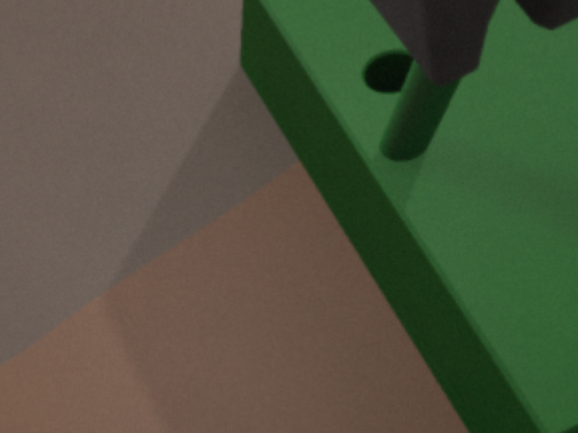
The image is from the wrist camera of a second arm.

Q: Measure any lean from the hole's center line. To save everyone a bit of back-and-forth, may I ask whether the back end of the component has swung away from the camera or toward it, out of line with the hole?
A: Toward

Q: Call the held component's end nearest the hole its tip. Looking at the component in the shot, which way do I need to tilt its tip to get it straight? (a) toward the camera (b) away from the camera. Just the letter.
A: a

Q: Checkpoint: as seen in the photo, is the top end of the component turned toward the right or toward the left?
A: right

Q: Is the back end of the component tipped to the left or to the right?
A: right

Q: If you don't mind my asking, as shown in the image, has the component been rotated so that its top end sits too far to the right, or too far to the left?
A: Its top end sits 5° too far to the right.

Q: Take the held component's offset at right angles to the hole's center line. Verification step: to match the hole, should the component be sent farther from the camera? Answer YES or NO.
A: YES

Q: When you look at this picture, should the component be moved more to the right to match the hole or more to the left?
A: left

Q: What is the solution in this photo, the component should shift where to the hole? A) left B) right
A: A
